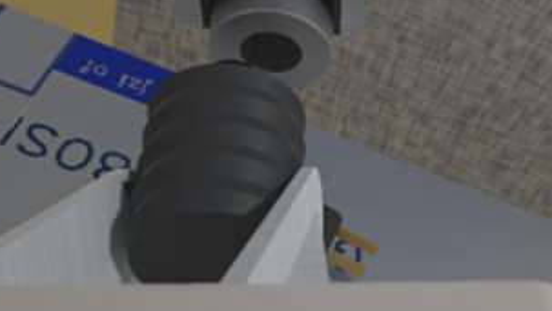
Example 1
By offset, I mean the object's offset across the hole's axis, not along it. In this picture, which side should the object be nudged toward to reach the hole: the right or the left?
It should be nudged toward the right.
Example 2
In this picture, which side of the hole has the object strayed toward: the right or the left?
It has strayed toward the left.
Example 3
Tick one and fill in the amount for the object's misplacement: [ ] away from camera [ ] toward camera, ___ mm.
Away from camera, 2 mm
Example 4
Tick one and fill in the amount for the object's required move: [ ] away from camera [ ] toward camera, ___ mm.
Toward camera, 2 mm
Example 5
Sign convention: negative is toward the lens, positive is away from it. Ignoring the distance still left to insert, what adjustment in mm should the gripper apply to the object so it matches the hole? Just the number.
-2
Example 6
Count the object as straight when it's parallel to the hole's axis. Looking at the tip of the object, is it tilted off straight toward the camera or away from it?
Away
